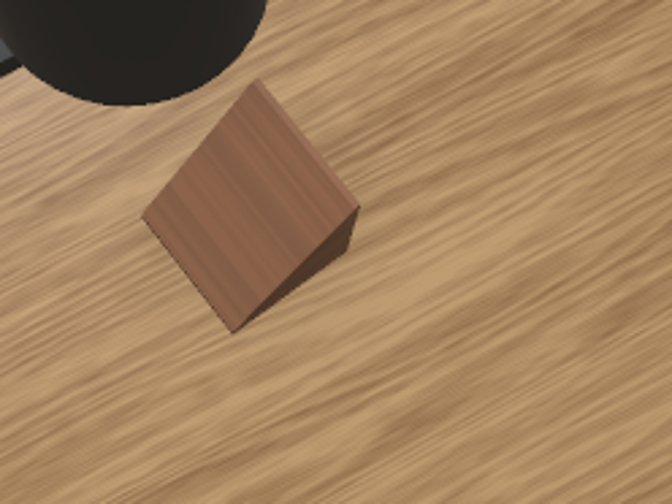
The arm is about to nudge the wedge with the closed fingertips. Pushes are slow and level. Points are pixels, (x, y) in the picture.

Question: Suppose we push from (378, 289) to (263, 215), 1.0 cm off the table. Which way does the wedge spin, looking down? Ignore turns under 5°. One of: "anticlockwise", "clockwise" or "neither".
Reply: neither
